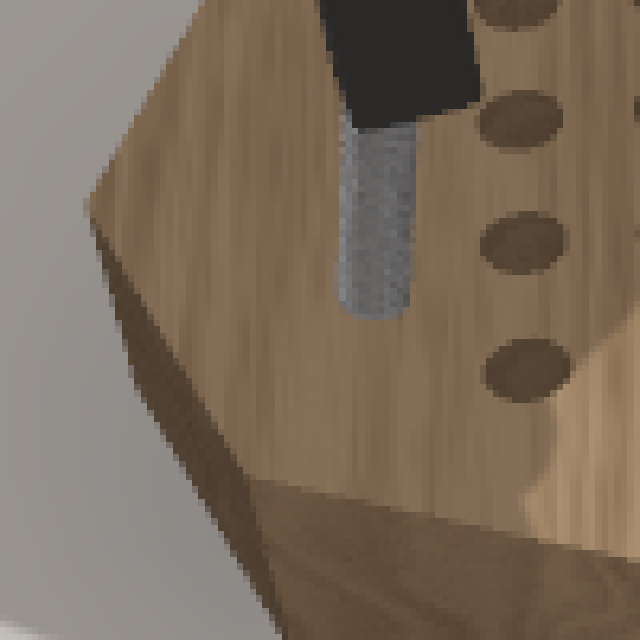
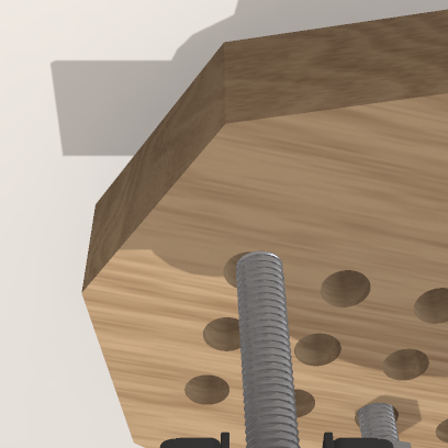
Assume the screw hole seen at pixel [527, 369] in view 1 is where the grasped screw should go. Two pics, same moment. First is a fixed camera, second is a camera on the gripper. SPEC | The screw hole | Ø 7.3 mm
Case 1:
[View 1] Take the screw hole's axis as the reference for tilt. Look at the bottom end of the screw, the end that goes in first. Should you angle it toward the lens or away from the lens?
away
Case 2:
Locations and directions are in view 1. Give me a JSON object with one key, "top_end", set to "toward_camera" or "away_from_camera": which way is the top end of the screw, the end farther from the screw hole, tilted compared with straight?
{"top_end": "away_from_camera"}
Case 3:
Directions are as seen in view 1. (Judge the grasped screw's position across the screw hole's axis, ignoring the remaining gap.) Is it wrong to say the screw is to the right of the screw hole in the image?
Yes
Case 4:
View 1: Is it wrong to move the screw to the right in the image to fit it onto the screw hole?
No
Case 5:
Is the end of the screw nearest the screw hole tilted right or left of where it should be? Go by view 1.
left
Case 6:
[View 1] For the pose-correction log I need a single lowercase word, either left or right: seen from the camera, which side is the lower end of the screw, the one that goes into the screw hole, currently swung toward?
left
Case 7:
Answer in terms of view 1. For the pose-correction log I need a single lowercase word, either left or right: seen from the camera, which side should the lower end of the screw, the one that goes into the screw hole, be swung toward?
right
